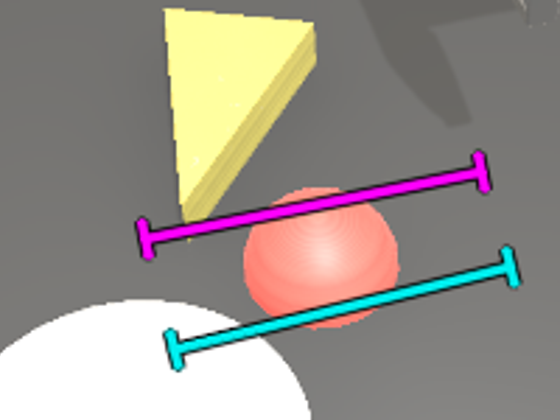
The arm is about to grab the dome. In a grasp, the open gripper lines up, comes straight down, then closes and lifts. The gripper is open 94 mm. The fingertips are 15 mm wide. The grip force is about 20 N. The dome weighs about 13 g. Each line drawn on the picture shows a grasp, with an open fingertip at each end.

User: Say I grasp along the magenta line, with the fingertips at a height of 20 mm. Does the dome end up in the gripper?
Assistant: No
